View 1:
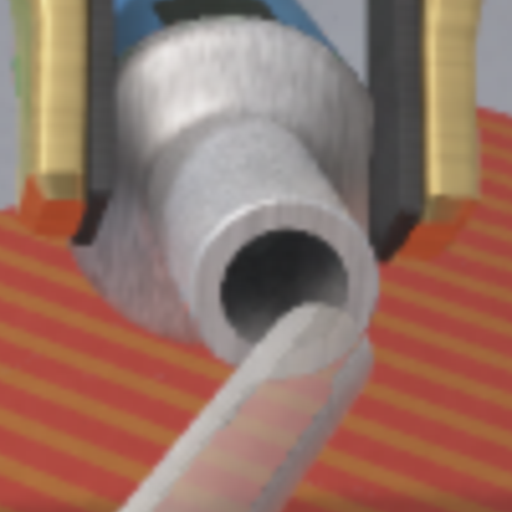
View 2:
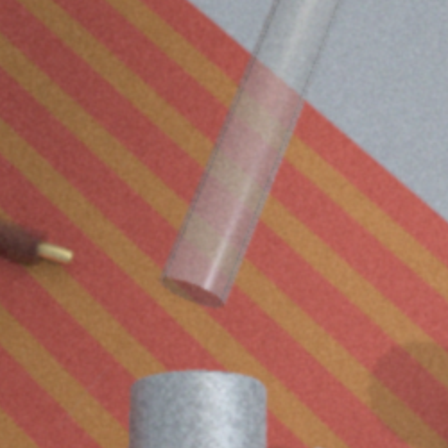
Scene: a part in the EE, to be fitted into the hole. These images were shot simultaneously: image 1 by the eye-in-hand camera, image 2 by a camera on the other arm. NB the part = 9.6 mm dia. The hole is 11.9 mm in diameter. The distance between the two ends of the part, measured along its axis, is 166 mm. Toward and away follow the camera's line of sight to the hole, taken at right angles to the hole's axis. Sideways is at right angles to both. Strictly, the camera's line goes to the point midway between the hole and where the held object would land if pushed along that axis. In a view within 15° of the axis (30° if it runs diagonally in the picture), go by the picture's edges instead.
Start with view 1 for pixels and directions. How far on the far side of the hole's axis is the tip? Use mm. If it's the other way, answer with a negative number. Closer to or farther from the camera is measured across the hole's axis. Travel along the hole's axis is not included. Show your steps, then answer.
View 1: tip at [318, 357], hole at [284, 290]
View 2: tip at [191, 292], hole at [198, 386]
Let g be the gap along the axis, d the offset away from view 1's camera, and s the offset to the right in view 1
s ≈ -0.2 mm
In view 1 it looks 6.6 mm out along the axis: 0.34 g + 0.94 d = 6.6
In view 2 it looks 12.8 mm out along the axis: 0.97 g - 0.2 d + 0.13 s = 12.8
Solving: g = 13.7 mm, d = 2.1 mm
Answer: 2.1

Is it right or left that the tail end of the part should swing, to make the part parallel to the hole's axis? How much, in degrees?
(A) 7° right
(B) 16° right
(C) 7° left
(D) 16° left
B

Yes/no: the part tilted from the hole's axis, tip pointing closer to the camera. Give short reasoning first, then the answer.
Tip at [318, 357]
30 mm back along its center line: [250, 448]
If it were straight, that would be at [384, 476]
The difference has a component of 78.8 px closer to the camera
At about 11.71 px/mm, that's 78.8 / 11.71 = 6.7 mm
Its tail end leans asin(6.7 / 30) = 13° that way, so its tip points farther from the camera
Answer: no
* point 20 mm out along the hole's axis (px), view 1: [322, 359]
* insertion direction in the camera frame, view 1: [-0.05, -0.32, 0.95]
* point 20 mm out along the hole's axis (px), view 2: [199, 243]
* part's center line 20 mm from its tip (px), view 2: [242, 165]
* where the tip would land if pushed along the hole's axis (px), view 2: [190, 389]
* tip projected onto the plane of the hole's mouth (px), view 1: [292, 310]

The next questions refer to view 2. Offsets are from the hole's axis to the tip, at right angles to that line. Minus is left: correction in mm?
1.0 mm

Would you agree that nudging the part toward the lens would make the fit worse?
No

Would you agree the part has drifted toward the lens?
No
